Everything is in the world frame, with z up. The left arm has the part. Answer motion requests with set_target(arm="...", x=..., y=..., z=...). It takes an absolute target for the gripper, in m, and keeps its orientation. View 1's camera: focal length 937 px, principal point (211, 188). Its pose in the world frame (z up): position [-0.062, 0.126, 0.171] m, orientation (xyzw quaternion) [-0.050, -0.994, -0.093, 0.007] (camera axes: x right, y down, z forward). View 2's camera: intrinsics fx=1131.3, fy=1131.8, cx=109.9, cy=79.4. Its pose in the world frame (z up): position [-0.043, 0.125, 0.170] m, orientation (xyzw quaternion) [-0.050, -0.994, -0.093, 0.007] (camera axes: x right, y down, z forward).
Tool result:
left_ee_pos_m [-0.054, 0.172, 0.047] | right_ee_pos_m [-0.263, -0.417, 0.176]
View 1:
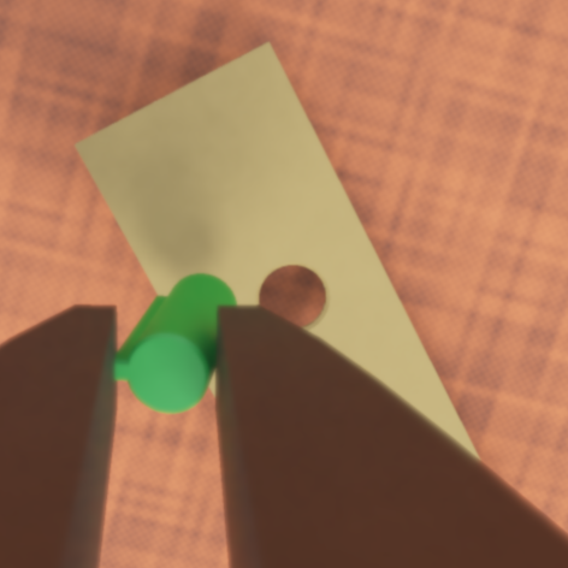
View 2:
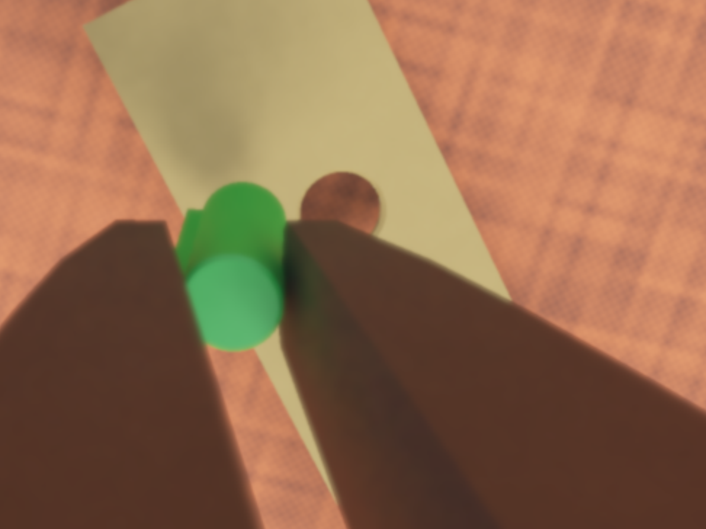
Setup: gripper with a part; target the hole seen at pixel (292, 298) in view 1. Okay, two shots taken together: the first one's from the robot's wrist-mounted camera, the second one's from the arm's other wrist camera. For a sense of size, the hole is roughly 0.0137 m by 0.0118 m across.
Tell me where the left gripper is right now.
[-0.054, 0.172, 0.047]
